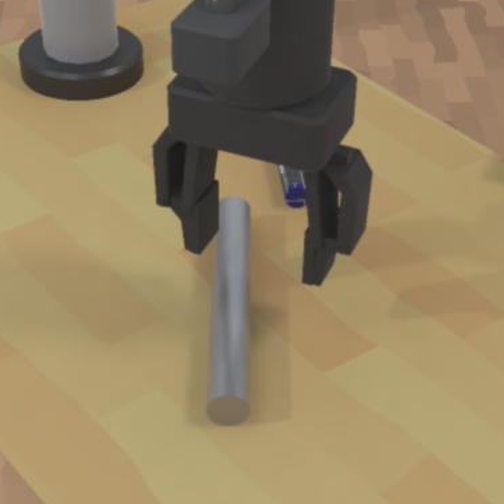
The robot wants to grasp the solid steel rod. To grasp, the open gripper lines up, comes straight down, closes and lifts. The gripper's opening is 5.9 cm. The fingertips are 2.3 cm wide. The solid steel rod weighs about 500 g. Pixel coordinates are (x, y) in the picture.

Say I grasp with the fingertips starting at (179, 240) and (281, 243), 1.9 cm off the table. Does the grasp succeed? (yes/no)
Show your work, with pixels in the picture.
Way in: clear.
The fingers overlap it by 0.3 cm from their tips.
They meet a corner or a slope.
That's too steep for friction to hold.
Answer: no
